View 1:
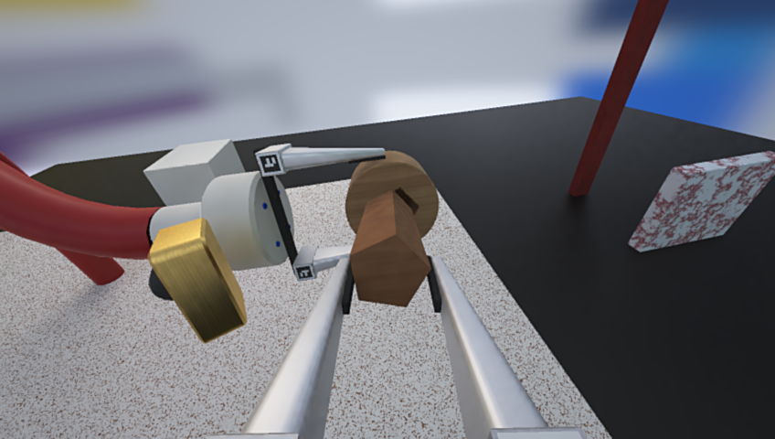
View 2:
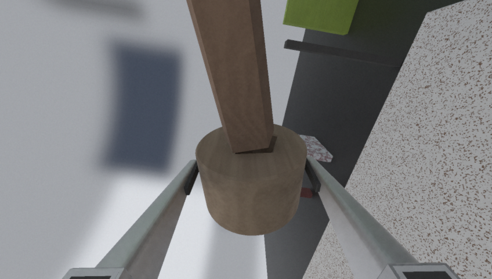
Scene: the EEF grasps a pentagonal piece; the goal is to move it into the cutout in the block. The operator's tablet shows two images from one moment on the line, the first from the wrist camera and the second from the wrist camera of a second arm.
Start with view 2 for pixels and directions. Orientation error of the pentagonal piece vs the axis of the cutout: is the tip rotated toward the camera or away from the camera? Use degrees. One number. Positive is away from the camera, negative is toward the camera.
2
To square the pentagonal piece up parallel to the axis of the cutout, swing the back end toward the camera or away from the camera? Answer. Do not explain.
Away
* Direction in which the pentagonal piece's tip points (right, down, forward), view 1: [-0.01, -0.29, 0.96]
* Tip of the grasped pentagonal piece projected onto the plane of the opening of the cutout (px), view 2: [250, 144]
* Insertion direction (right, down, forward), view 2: [0.03, 0.88, 0.48]
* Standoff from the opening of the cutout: 0.54 cm
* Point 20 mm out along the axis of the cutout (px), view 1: [397, 221]
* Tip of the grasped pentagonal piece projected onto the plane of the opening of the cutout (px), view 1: [387, 209]
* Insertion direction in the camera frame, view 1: [-0.06, -0.42, 0.91]
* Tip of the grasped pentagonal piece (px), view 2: [249, 137]
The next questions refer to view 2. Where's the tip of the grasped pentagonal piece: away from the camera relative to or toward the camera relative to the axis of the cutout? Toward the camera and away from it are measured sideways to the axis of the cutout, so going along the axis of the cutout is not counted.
Toward
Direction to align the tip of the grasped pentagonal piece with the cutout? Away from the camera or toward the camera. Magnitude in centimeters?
0.60 cm away
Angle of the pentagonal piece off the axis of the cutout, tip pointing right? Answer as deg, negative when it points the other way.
8
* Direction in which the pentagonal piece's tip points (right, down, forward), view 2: [0.17, 0.84, 0.51]
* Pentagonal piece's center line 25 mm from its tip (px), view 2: [242, 101]
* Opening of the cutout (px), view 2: [253, 140]
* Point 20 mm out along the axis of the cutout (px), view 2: [252, 113]
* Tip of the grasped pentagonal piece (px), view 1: [388, 211]
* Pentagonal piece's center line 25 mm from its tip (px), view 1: [388, 221]
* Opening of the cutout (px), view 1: [395, 211]
